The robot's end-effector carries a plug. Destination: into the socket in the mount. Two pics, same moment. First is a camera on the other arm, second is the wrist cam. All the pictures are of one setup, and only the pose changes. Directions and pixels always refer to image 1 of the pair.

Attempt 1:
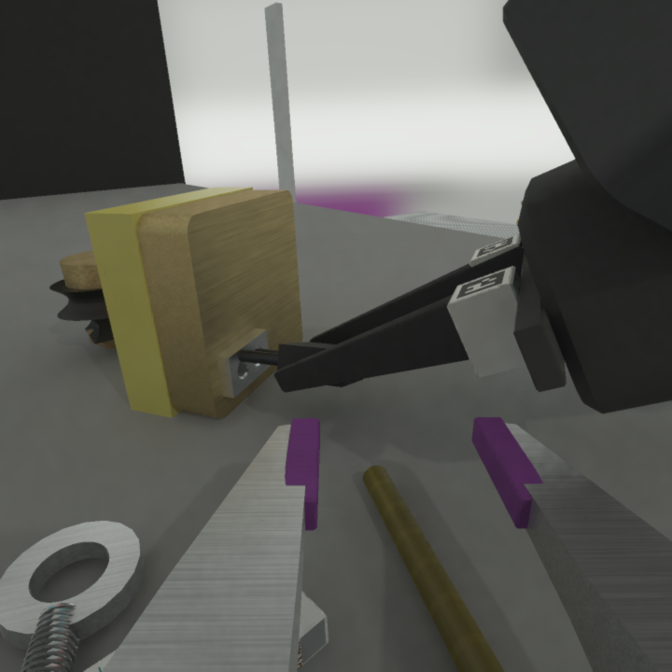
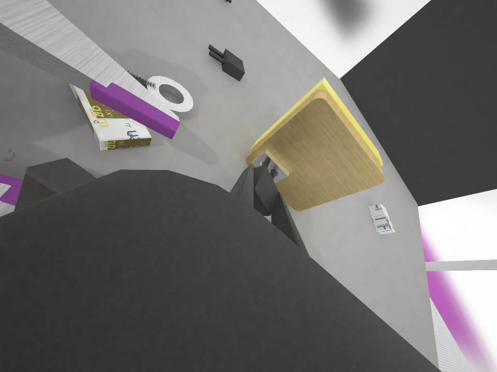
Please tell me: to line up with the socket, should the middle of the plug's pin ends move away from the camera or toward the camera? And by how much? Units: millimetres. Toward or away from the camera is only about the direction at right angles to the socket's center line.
4.8 mm away
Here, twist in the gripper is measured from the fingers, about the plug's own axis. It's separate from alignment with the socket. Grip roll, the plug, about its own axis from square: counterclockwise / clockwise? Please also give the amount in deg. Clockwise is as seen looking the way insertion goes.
21° clockwise
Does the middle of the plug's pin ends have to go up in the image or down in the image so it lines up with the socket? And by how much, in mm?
2.9 mm down
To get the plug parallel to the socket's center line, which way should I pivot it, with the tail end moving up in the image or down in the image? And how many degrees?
2° down
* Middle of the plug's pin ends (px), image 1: x=249, y=354

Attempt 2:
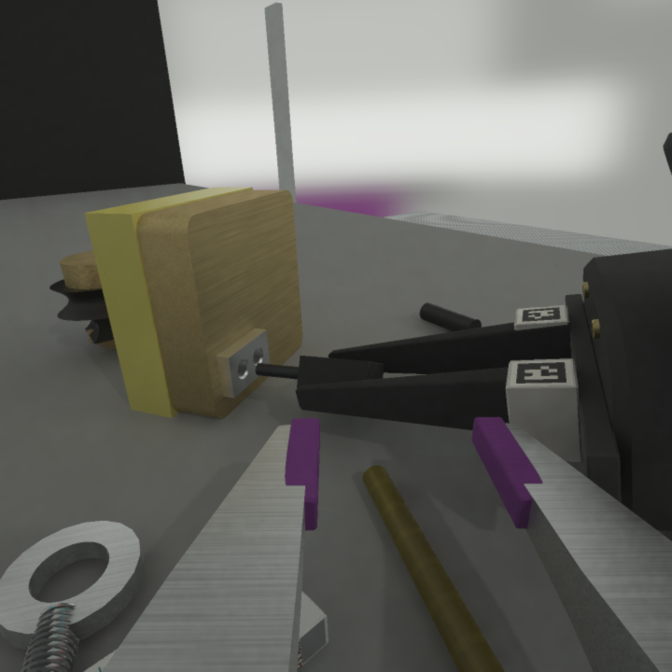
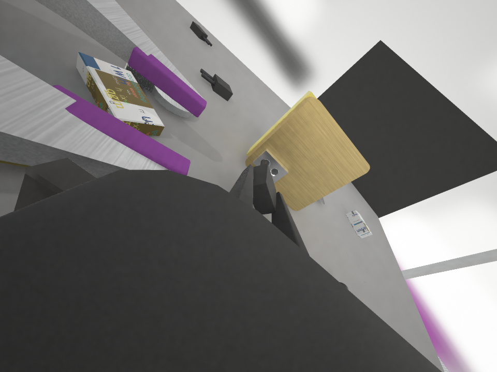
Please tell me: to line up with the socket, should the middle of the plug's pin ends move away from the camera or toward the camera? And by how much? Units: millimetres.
5.3 mm away
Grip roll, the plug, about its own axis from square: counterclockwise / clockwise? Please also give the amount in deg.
28° clockwise
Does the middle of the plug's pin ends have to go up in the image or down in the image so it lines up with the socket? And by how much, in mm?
2.1 mm up
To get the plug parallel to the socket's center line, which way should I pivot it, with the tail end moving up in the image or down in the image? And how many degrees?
3° down
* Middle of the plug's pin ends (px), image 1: x=265, y=369
